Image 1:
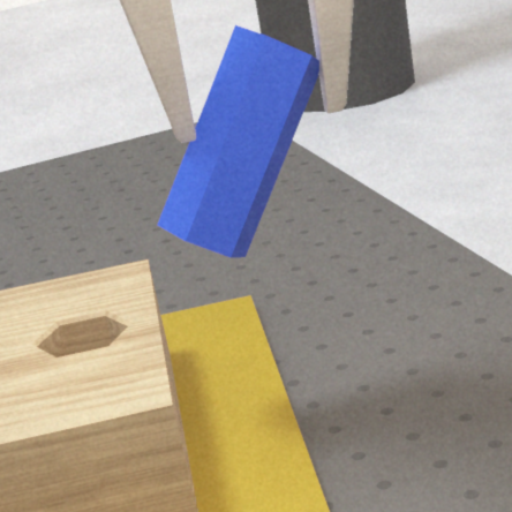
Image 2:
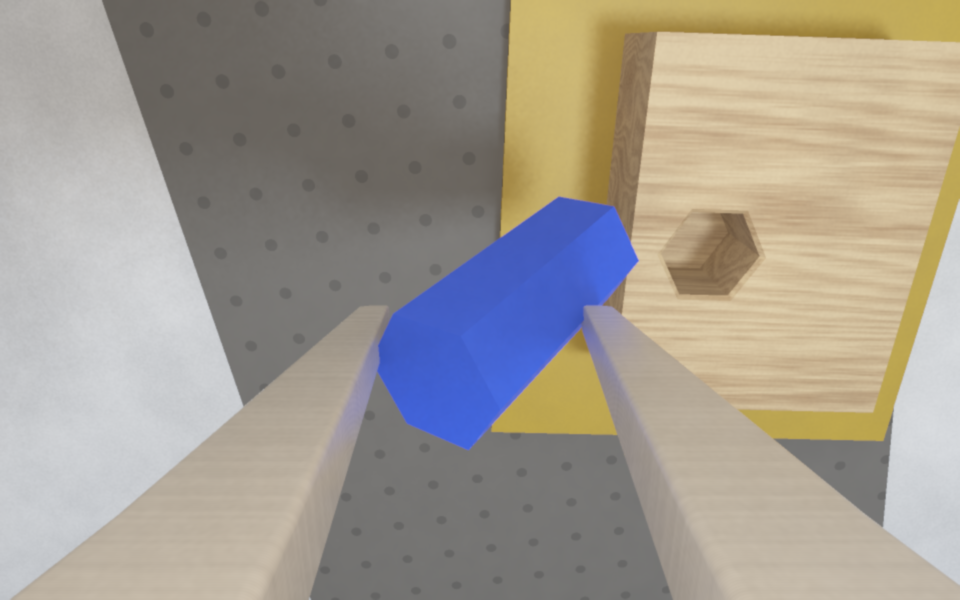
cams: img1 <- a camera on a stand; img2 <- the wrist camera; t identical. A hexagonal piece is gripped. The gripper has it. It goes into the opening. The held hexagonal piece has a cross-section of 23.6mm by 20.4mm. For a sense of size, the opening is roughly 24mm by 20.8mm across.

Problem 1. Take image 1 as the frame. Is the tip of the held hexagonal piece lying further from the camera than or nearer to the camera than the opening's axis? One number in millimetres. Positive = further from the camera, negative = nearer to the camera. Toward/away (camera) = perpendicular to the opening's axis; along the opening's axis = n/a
-8.6

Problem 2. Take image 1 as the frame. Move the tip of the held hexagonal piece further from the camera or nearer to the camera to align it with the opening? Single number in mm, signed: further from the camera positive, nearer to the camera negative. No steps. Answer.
8.6

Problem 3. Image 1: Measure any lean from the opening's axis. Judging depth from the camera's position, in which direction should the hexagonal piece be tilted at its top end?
Toward the camera's position

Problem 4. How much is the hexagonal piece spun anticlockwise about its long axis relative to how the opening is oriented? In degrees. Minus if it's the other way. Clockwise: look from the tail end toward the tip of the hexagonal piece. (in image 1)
2

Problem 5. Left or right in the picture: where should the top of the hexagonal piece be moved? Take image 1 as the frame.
Left

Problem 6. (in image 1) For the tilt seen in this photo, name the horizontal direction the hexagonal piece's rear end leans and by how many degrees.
Right, 34°
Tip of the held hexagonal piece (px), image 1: [201, 241]
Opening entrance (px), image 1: [81, 333]
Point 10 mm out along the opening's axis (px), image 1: [72, 298]
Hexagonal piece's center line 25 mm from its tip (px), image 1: [239, 147]
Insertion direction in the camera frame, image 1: [0.14, 0.90, 0.42]
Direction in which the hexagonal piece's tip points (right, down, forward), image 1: [-0.38, 0.92, 0.14]
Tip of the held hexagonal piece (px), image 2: [583, 248]
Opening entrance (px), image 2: [711, 256]
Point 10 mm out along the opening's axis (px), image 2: [727, 270]
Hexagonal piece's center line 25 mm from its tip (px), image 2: [522, 302]
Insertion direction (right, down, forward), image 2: [-0.01, -0.37, 0.93]
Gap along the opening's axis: 20.7 mm
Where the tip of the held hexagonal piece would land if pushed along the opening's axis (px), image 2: [569, 221]
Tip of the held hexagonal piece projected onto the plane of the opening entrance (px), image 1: [217, 315]

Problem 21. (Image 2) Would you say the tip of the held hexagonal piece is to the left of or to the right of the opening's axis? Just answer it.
Left
